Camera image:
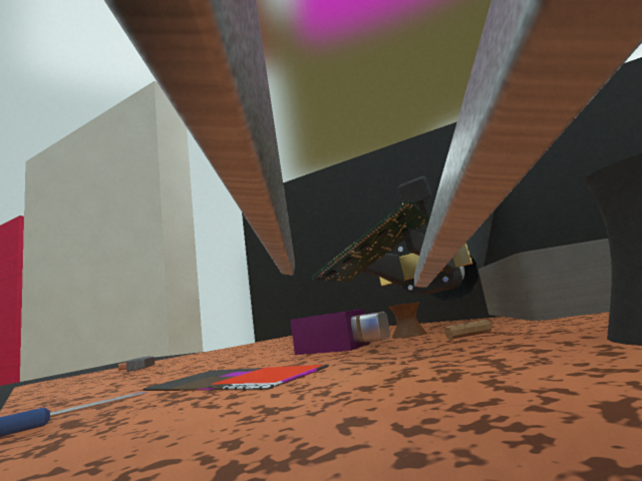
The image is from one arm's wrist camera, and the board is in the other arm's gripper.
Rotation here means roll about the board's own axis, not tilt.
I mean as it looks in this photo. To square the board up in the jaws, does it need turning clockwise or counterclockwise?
clockwise

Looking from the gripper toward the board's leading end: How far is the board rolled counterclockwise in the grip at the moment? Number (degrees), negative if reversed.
-21

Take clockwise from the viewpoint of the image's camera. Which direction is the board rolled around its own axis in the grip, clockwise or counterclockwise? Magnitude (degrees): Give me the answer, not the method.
counterclockwise, 21 degrees
